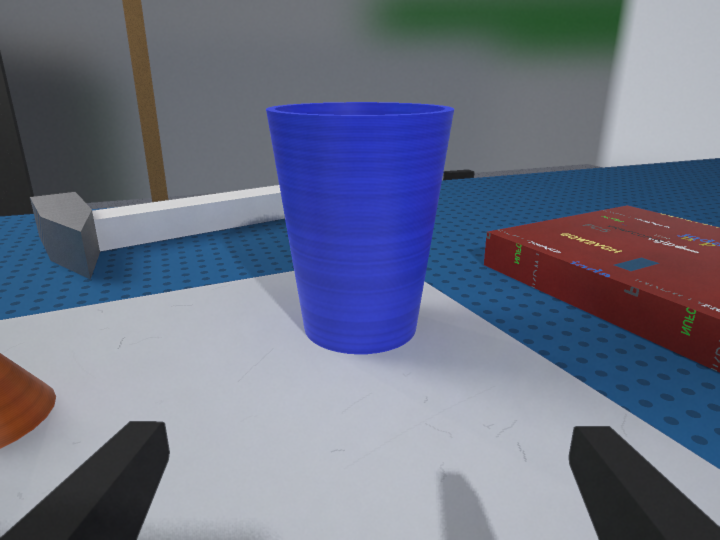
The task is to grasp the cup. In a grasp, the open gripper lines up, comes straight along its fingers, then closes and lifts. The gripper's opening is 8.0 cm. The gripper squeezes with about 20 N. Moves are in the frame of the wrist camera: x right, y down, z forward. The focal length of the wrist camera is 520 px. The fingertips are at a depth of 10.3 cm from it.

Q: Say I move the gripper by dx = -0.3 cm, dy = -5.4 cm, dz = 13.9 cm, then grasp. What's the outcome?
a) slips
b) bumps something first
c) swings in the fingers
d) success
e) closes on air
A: d

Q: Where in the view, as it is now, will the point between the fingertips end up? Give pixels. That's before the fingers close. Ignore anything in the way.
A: (356, 226)

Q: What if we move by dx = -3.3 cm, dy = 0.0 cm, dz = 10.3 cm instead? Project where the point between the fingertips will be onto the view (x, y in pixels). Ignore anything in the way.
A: (280, 354)

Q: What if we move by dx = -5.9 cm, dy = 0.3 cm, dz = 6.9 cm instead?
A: (186, 381)

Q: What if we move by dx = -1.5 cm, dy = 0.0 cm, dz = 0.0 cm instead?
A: (291, 439)

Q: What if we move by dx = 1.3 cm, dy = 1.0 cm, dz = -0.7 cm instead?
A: (441, 504)
